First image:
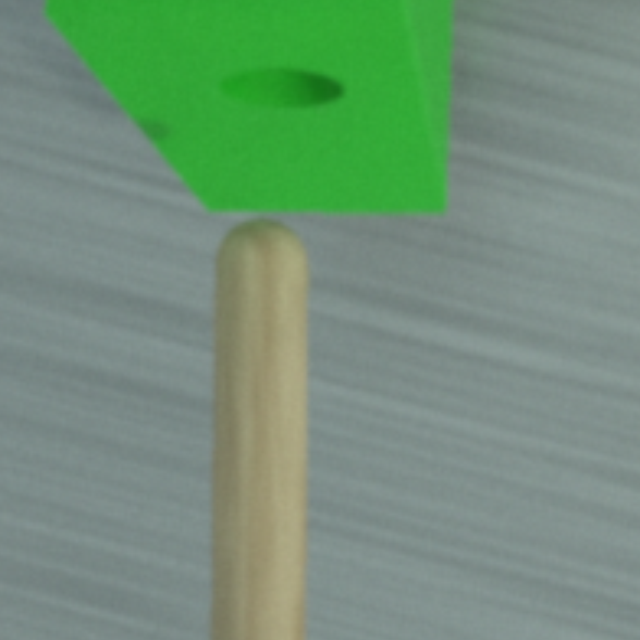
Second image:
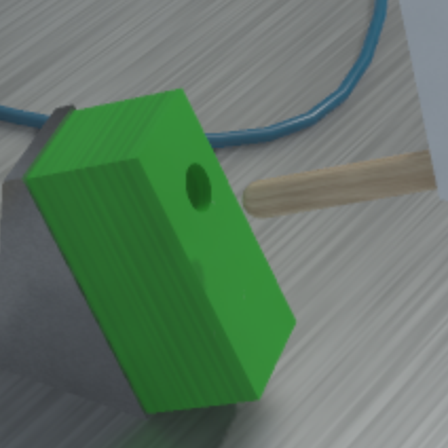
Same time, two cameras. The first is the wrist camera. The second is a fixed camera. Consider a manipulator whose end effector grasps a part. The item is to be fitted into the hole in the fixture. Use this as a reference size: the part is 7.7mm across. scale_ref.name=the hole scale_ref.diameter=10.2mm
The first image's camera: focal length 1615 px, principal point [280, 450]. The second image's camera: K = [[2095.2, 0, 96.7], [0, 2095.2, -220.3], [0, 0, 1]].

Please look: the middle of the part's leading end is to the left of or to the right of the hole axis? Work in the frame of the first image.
Left

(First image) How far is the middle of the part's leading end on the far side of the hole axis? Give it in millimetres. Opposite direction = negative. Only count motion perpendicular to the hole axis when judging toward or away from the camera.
4

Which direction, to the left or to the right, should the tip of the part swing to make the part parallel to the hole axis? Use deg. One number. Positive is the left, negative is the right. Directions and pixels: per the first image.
-2

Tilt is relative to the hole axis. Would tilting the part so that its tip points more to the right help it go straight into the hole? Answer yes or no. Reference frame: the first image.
yes
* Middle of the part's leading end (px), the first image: [261, 219]
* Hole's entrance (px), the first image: [282, 88]
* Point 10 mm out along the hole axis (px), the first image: [277, 210]
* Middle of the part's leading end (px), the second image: [244, 202]
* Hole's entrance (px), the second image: [198, 187]
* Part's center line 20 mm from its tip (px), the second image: [333, 186]
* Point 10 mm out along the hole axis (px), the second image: [240, 180]
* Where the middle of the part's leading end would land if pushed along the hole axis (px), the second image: [203, 209]
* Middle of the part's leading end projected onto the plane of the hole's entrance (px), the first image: [266, 104]
